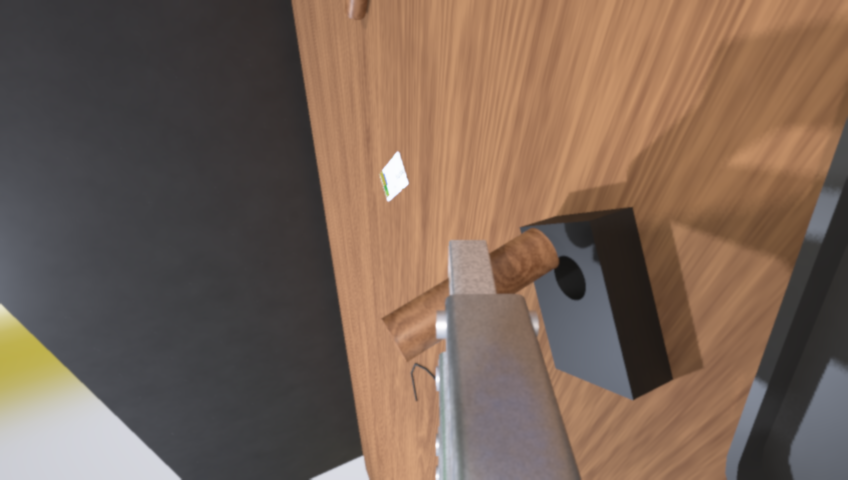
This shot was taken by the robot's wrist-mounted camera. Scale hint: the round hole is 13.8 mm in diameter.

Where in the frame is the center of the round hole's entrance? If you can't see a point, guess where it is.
(569, 278)
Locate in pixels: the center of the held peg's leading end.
(542, 248)
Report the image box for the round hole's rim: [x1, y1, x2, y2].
[553, 255, 586, 300]
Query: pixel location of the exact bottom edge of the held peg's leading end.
(555, 267)
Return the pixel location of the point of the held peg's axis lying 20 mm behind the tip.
(483, 285)
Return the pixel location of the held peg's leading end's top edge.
(530, 228)
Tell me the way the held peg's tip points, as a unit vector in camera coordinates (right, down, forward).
[0.85, -0.49, 0.21]
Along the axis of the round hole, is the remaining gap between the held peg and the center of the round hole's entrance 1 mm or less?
no
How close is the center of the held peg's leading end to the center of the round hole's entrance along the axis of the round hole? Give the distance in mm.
9.0 mm
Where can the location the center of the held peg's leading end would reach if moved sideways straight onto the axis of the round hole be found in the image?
(544, 287)
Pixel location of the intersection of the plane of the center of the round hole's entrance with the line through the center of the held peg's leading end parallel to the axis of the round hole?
(568, 239)
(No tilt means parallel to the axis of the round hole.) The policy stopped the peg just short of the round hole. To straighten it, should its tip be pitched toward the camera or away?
Its tip should be pitched away from the camera.
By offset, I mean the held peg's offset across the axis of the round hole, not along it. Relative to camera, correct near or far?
Far
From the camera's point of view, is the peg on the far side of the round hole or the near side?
The near side
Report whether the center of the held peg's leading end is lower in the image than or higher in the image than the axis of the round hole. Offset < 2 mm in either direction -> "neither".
higher
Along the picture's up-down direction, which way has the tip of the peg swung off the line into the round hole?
Upward
